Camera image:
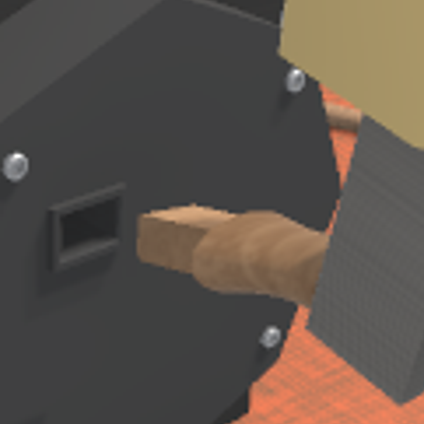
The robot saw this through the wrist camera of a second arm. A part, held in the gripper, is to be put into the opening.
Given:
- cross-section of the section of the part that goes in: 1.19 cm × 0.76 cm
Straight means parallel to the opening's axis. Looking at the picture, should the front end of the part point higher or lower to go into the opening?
higher
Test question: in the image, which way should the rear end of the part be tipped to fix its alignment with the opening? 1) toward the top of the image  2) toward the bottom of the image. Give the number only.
2
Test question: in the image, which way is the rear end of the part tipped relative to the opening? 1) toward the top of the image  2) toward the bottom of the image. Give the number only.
1
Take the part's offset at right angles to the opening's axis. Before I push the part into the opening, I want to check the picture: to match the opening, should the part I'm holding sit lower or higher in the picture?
lower
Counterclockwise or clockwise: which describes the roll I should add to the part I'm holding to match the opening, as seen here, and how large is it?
Counterclockwise, 10°.
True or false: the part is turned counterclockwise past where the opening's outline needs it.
False
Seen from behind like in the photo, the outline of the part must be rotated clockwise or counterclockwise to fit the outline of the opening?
counterclockwise
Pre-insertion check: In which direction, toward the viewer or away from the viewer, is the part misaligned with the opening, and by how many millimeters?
Away from the viewer, 1.5 mm
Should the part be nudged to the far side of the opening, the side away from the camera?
No
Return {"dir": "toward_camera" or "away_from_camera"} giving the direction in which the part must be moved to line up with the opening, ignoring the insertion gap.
{"dir": "toward_camera"}
